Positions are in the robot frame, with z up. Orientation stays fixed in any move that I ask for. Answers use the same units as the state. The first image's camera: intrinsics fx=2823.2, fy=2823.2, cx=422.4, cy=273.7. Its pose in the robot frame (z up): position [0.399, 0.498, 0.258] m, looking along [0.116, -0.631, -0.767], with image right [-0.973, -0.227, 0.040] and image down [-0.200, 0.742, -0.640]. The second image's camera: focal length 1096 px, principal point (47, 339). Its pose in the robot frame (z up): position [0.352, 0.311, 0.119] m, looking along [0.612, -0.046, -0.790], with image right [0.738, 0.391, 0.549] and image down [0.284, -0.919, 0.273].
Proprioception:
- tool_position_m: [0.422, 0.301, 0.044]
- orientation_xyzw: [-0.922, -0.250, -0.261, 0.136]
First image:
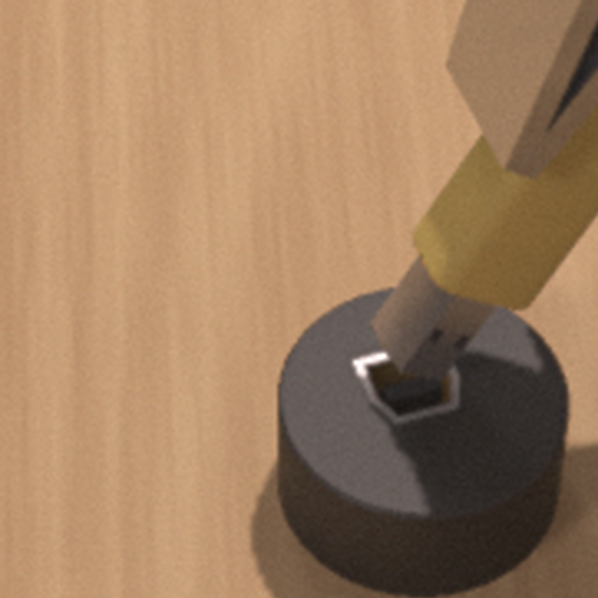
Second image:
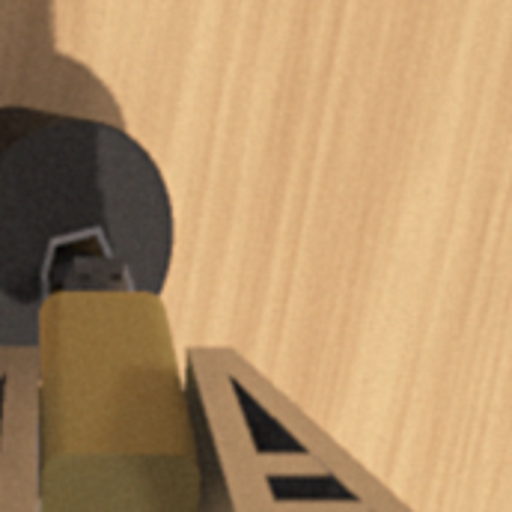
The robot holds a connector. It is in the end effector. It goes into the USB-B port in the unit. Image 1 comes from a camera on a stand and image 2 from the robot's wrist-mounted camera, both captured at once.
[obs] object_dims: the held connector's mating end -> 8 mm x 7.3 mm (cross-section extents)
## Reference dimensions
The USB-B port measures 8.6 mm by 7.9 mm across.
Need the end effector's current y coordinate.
0.301 m
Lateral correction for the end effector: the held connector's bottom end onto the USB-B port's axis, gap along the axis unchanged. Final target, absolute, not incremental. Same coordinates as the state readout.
[0.421, 0.302, 0.044]
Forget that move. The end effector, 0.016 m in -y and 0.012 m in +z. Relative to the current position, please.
[0.000, -0.016, 0.012]
